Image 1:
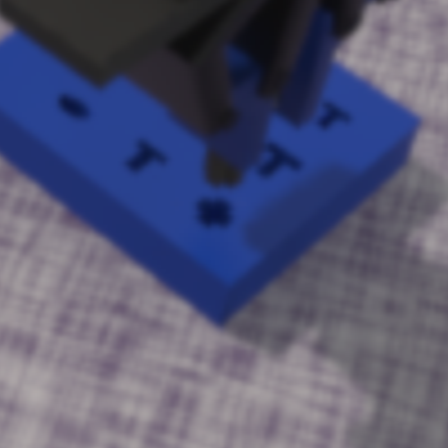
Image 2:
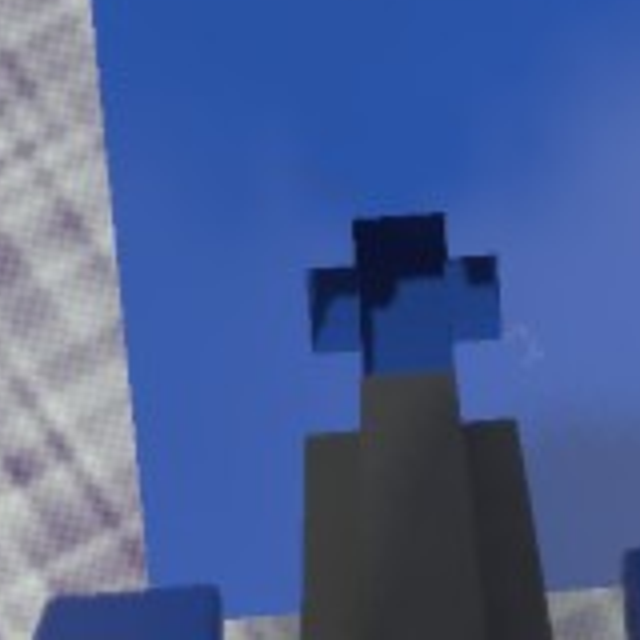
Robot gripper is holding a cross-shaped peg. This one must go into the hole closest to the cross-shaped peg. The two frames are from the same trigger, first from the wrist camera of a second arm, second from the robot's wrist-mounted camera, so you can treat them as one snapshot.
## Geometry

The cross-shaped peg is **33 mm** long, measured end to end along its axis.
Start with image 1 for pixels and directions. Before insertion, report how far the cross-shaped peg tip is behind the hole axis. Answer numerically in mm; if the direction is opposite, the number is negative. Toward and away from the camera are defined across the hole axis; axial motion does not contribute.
0

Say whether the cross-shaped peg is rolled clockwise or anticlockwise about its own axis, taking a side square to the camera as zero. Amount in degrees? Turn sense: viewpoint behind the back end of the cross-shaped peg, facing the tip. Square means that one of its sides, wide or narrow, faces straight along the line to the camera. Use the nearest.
Unclear from this view: somewhere between 38° clockwise and 1° clockwise. A closer look or another angle would help.
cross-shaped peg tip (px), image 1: (222,175)
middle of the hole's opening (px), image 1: (214,212)
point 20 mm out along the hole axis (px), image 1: (226,154)
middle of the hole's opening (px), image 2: (404,304)
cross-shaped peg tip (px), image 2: (413,463)
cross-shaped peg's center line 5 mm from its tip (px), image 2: (419,539)
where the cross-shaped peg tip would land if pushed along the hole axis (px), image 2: (402,306)
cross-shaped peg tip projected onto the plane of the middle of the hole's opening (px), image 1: (214,212)
